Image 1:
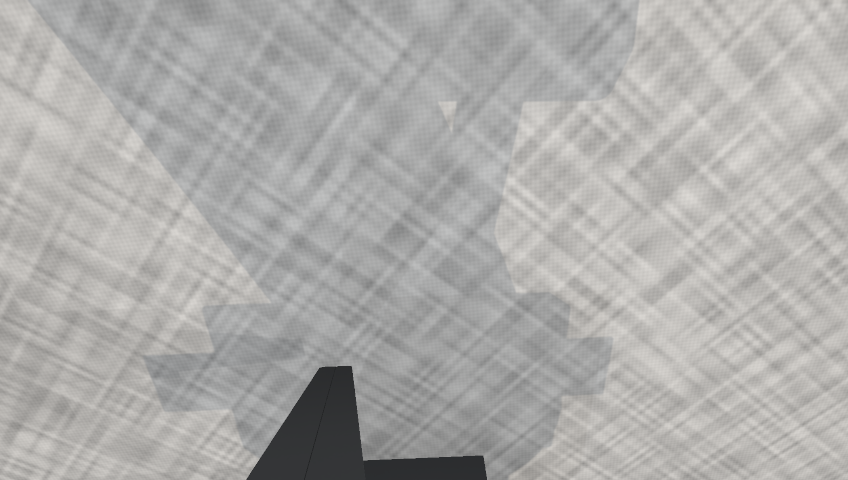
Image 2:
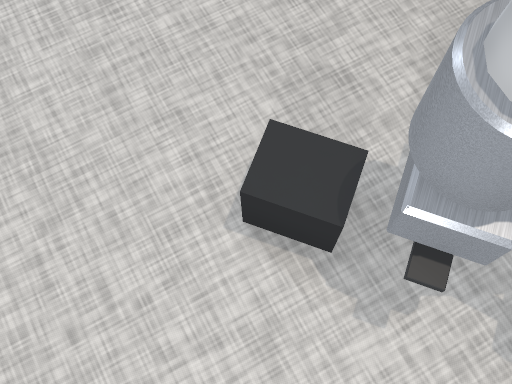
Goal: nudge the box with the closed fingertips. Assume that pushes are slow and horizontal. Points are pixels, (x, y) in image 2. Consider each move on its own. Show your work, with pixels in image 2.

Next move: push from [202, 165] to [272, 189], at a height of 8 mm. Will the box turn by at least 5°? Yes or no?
Center of mass: [301, 188]
The line of the push goes through the center of mass.
That leaves almost no lever to turn it.
Answer: No

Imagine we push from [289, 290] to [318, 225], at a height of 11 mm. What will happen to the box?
Center of mass: [301, 188]
Looking along the push, its line passes 20 mm right of the center of mass.
Pushing on the right turns it counterclockwise.
Answer: It slides, and turns counterclockwise by about 15° (seen from above).

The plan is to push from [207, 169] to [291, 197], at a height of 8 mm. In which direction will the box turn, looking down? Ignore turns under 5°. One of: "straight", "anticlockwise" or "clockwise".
Center of mass: [301, 188]
Looking along the push, its line passes 1 mm right of the center of mass.
That leaves almost no lever to turn it.
Answer: straight

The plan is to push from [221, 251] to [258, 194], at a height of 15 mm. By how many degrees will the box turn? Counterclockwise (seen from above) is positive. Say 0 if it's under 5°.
Center of mass: [301, 188]
Looking along the push, its line passes 26 mm left of the center of mass.
Pushing on the left turns it clockwise.
Answer: -27

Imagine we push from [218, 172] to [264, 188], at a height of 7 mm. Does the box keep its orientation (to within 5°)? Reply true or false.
Center of mass: [301, 188]
The line of the push goes through the center of mass.
That leaves almost no lever to turn it.
Answer: true
